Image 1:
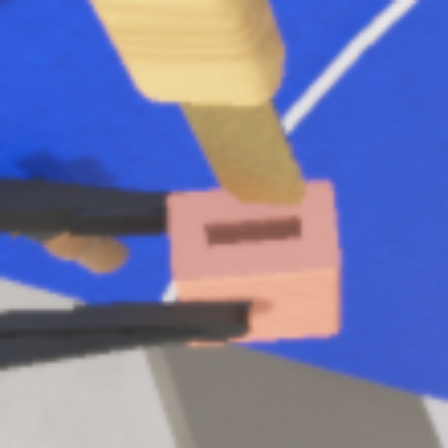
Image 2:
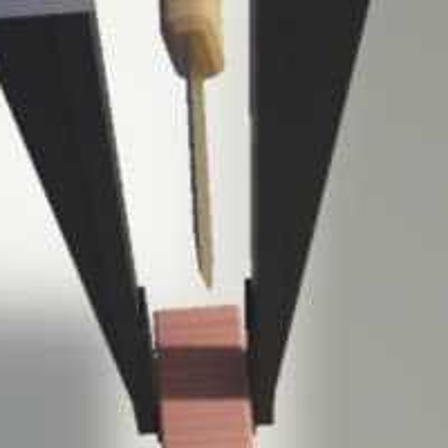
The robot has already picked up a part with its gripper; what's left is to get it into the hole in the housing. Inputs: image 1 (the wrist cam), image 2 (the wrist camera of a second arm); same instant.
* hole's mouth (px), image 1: [252, 230]
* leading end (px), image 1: [270, 203]
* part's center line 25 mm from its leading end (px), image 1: [245, 146]
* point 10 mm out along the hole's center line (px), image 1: [250, 208]
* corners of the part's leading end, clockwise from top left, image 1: [242, 199], [299, 203], [299, 206], [242, 203]
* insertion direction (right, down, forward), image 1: [0.09, 0.44, 0.89]
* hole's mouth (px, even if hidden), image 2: [199, 347]
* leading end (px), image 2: [205, 281]
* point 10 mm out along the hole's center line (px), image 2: [196, 303]
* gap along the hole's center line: 17.3 mm
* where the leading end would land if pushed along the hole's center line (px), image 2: [211, 355]
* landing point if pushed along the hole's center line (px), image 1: [273, 241]

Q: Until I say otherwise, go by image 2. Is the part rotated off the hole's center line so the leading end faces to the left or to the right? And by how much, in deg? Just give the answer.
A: left, 2 degrees

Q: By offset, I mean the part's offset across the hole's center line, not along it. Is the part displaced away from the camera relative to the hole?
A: Yes

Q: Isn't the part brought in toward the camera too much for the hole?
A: No

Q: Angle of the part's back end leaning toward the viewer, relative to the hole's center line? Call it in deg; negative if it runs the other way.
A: 7

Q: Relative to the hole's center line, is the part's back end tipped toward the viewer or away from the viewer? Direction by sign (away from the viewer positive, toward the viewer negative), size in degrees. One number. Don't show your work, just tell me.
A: -7

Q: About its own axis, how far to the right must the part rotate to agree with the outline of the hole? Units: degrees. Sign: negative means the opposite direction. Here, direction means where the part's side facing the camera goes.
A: 12

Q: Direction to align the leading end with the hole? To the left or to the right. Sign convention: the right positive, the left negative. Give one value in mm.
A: -2.2

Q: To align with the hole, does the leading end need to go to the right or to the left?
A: left
